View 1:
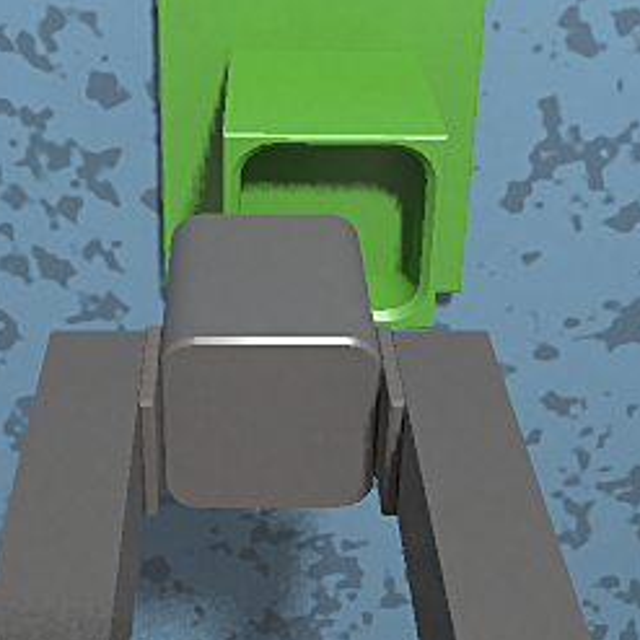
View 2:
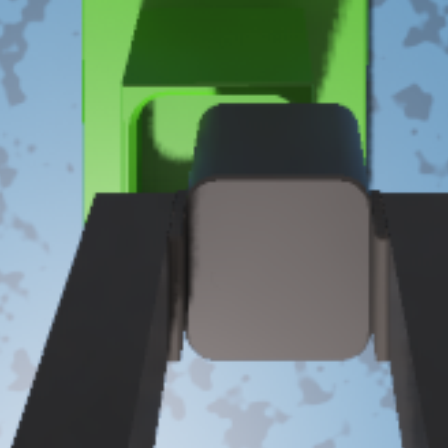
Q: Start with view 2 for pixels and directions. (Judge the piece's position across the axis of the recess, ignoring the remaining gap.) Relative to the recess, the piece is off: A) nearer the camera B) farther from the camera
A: A
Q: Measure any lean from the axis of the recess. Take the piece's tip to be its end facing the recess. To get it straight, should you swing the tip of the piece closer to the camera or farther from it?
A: closer
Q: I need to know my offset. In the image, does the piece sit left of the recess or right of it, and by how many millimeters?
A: Right of it, 10.2 mm
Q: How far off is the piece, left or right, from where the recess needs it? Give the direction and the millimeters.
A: 10.2 mm right
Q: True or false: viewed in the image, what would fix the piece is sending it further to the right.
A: False
